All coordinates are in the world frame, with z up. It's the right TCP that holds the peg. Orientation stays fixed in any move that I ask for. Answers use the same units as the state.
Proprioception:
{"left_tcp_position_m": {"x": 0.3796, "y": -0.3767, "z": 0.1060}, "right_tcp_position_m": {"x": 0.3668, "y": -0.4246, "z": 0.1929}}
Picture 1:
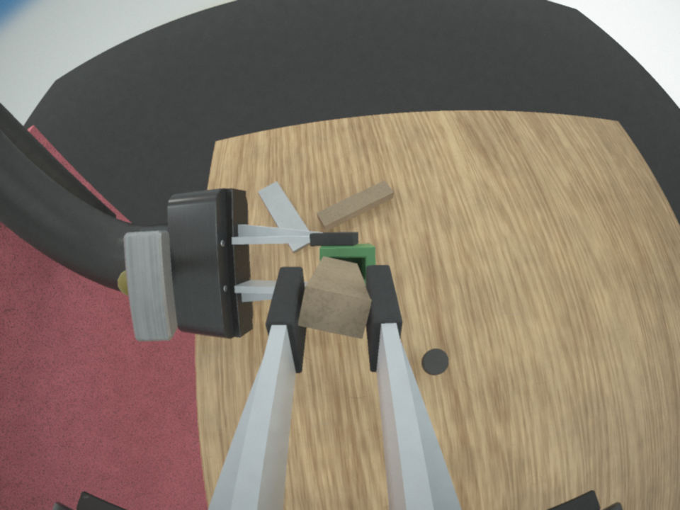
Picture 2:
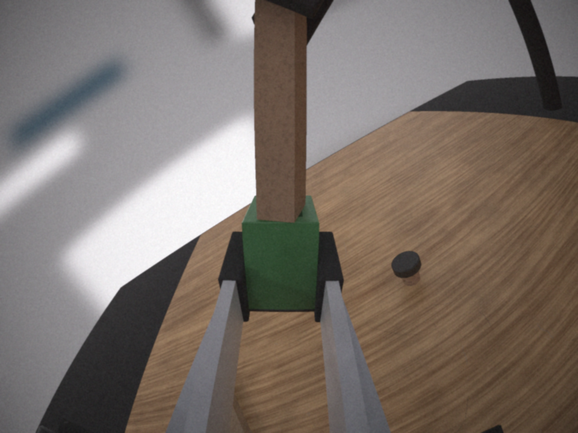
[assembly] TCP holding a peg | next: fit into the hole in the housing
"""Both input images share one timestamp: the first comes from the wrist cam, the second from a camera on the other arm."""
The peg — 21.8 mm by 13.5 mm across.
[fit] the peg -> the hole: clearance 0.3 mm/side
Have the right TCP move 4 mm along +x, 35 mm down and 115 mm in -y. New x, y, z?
{"x": 0.3708, "y": -0.5396, "z": 0.1579}
